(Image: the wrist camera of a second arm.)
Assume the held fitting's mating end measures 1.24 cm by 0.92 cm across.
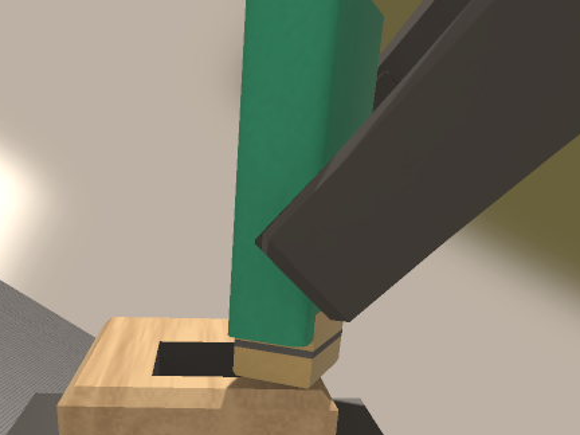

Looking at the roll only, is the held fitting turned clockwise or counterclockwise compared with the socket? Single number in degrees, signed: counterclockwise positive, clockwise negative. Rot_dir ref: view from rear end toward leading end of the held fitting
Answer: -27

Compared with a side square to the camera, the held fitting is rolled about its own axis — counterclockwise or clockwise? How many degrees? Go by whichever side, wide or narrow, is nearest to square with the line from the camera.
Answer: 18° clockwise

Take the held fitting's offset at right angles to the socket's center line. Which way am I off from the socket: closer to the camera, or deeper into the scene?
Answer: Closer to the camera.

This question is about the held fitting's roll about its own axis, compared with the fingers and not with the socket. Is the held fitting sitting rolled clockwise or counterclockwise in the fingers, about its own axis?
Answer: Clockwise

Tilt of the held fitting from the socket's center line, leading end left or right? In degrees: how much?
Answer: 1° left

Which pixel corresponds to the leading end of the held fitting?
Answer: (287, 368)

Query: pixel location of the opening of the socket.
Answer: (197, 357)

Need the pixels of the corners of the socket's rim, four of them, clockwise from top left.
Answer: (159, 341), (237, 342), (243, 377), (151, 375)

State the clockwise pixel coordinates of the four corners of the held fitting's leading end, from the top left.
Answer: (235, 375), (271, 352), (335, 362), (307, 388)

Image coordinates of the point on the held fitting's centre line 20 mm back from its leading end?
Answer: (303, 195)

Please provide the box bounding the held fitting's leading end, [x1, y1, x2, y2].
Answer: [235, 352, 335, 388]

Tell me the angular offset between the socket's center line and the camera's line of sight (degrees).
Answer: 72

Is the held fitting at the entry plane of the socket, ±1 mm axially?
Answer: Yes

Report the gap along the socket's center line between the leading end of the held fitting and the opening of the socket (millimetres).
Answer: 0.4

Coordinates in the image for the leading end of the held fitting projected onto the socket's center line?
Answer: (198, 354)

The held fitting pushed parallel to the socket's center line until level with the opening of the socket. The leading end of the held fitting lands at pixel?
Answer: (287, 371)

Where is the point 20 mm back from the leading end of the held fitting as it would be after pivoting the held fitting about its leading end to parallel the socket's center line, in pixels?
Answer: (301, 196)
